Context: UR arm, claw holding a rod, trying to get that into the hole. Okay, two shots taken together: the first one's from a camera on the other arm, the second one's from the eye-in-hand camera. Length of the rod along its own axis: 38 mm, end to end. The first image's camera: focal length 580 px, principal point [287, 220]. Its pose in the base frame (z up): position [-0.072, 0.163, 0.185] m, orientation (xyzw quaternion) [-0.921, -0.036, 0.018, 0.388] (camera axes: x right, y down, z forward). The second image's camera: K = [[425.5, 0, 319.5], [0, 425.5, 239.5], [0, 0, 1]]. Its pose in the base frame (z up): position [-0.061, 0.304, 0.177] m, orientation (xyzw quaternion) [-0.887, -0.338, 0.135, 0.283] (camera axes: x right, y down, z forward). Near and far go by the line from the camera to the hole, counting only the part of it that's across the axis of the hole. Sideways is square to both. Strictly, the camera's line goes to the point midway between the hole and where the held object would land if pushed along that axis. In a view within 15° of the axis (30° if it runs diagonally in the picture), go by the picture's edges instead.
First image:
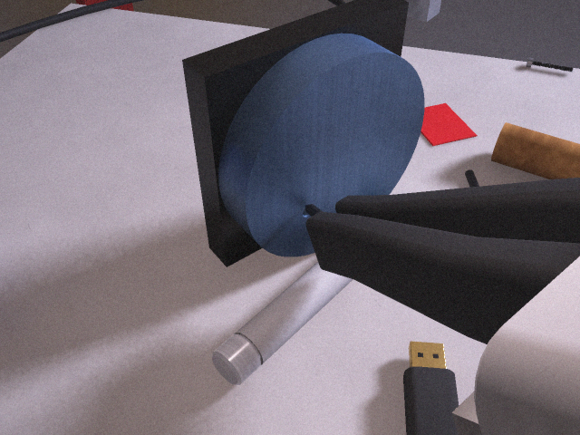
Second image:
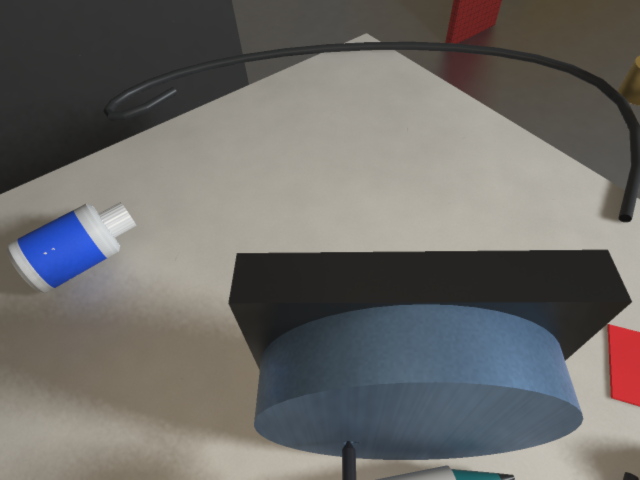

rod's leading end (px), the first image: [306, 205]
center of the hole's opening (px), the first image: [308, 211]
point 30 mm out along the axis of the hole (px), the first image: [359, 257]
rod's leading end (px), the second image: [348, 441]
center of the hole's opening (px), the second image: [352, 443]
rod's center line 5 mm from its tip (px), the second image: [348, 458]
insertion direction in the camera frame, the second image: [0.02, -0.80, 0.59]
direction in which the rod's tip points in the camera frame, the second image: [0.02, -0.74, 0.67]
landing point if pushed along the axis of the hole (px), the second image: [348, 440]
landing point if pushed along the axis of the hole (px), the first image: [305, 205]
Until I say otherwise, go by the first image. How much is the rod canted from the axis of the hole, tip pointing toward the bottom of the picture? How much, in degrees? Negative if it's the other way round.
3
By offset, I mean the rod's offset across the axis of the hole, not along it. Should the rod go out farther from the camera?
Yes
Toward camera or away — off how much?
3.8 mm toward the camera.
